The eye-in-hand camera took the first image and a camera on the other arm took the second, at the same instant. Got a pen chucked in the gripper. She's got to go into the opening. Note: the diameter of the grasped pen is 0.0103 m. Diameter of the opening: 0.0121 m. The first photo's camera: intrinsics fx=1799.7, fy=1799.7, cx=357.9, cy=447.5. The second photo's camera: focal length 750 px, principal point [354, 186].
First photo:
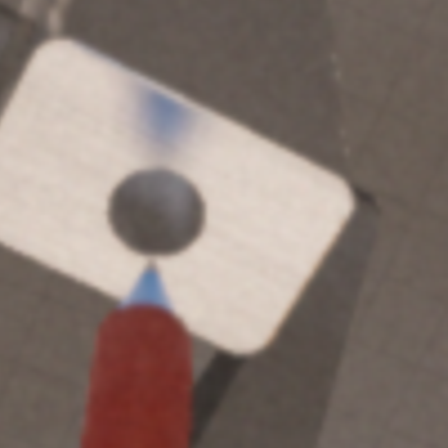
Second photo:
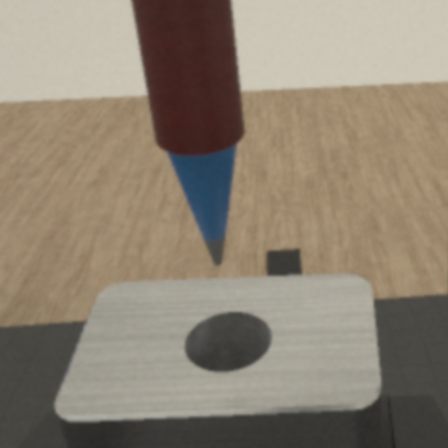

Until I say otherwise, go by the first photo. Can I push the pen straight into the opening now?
Yes. It's lined up and straight, so guide it straight in.
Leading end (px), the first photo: [151, 264]
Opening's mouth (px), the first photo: [156, 213]
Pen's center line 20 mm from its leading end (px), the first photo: [143, 350]
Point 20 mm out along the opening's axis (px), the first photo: [149, 291]
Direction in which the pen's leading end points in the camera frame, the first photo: [-0.05, -0.54, 0.84]
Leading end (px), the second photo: [218, 263]
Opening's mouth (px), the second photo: [228, 340]
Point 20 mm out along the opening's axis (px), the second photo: [212, 220]
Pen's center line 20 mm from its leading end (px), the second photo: [199, 125]
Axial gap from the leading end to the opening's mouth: 13.3 mm
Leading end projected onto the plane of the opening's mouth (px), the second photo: [228, 340]
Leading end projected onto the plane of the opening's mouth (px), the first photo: [156, 213]
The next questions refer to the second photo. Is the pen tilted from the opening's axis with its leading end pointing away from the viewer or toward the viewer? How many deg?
0°
